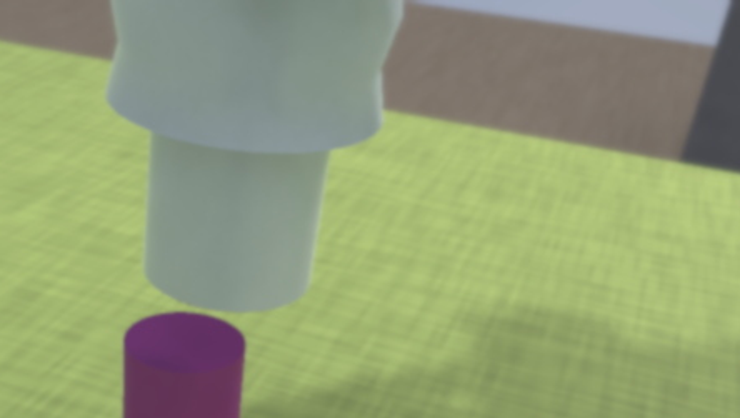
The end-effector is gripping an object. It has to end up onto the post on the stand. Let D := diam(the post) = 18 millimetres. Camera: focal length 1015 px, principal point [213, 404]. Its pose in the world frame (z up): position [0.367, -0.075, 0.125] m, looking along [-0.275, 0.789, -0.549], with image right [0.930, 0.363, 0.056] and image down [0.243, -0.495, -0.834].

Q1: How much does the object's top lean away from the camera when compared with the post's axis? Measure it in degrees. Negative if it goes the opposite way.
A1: -1
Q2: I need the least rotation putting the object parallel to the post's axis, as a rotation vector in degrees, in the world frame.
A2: [0, -2, 0]
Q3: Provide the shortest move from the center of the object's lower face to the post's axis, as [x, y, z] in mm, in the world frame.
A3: [-5.6, -0.3, 0.0]
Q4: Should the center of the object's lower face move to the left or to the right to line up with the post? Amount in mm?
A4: Left, 5.3 mm
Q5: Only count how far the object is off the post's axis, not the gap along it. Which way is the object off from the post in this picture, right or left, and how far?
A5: Right, 5.3 mm
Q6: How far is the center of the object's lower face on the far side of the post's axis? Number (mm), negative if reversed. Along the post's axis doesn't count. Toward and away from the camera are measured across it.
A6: -1.6
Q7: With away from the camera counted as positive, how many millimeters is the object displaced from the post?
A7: -1.6 mm
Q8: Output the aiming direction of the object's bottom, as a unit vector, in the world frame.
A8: [-0.04, 0.00, -1.00]
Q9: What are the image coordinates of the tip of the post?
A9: [184, 340]
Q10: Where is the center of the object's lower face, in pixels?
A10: [226, 272]
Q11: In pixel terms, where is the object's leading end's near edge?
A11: [225, 313]
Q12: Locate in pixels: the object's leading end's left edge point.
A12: [142, 265]
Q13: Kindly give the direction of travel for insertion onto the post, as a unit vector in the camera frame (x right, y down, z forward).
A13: [-0.06, 0.83, 0.55]
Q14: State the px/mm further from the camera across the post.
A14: 3.4
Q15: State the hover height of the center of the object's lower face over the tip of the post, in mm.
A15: 12.2 mm
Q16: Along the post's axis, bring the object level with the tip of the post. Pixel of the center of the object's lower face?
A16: [221, 348]
